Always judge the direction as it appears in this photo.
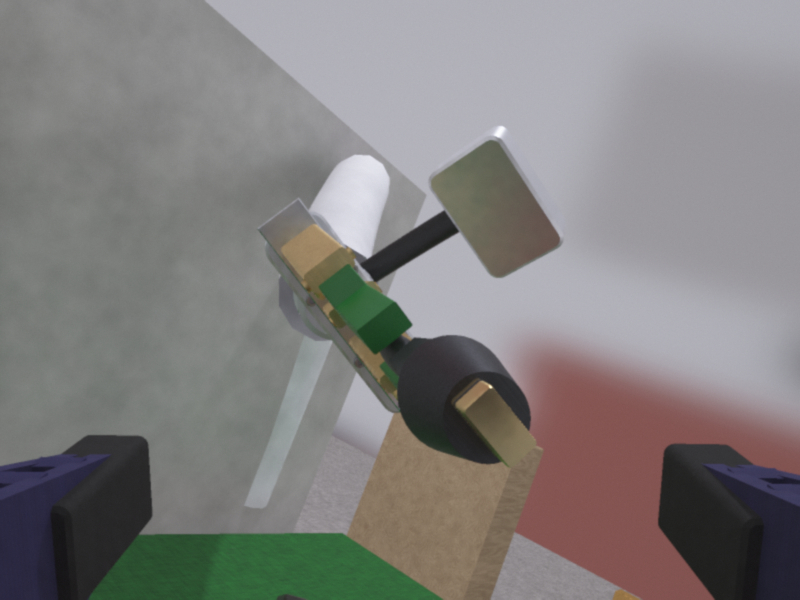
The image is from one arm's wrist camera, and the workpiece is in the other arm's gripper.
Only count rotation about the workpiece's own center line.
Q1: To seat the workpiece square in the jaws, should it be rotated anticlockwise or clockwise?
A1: clockwise
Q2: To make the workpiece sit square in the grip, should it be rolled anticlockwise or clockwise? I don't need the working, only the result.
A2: clockwise
